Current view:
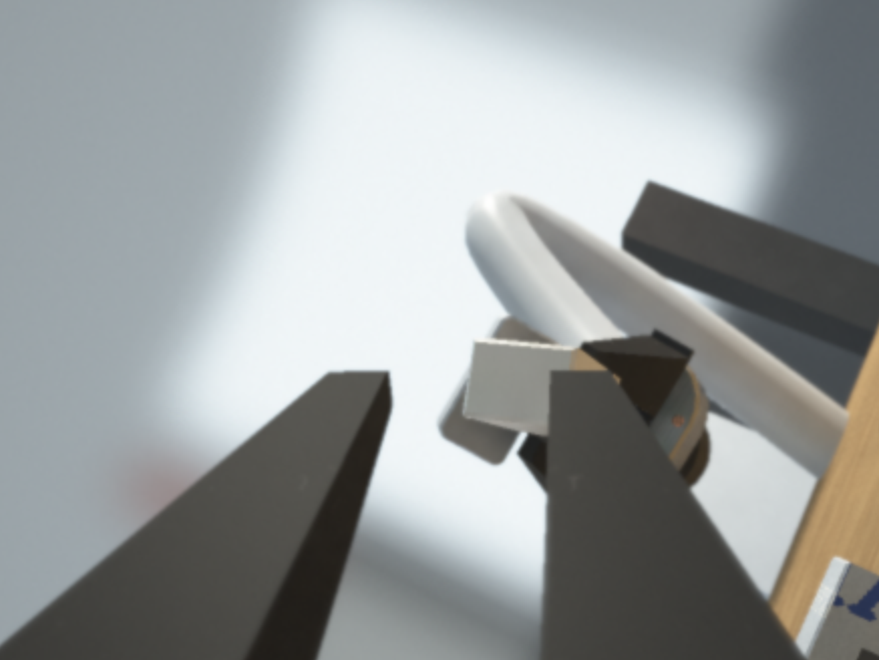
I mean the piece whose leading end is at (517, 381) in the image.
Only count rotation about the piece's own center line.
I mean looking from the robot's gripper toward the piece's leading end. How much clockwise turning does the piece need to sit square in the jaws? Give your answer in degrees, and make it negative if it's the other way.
-24
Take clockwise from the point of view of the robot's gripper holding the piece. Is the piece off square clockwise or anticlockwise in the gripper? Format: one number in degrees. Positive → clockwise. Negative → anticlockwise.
24
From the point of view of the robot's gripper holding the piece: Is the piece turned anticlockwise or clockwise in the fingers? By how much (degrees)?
Clockwise, 24°
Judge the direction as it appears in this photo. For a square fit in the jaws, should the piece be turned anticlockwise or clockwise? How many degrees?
Clockwise, 24°
